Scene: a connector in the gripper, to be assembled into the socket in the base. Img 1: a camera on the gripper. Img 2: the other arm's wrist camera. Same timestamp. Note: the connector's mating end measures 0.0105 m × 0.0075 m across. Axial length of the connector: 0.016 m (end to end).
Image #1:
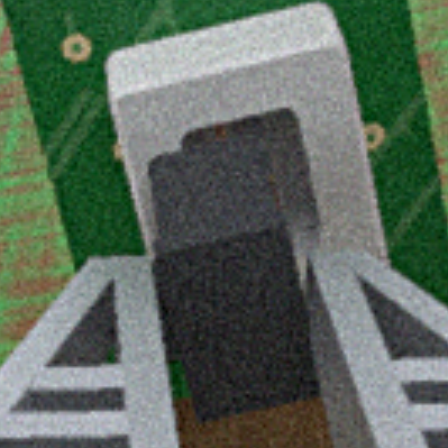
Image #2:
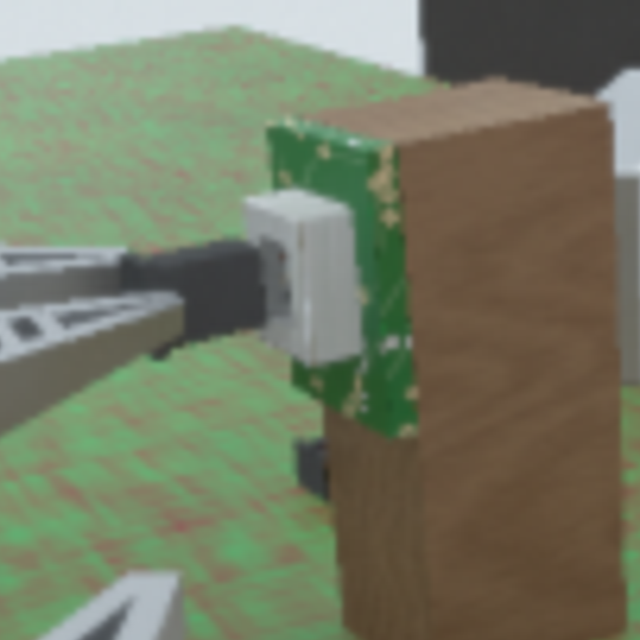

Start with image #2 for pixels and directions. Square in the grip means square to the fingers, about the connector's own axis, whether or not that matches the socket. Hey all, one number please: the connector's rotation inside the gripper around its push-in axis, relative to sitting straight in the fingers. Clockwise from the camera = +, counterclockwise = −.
-13°

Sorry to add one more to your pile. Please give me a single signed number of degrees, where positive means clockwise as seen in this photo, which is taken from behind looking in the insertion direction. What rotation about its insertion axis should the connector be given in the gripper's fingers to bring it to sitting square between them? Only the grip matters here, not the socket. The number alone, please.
13

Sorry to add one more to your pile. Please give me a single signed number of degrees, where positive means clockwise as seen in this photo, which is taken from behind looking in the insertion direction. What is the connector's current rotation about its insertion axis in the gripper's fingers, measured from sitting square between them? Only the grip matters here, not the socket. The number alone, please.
-13

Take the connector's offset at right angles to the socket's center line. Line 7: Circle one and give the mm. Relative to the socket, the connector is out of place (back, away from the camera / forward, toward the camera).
Back, away from the camera, 2 mm

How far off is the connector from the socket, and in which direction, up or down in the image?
1 mm up

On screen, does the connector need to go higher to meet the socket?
No
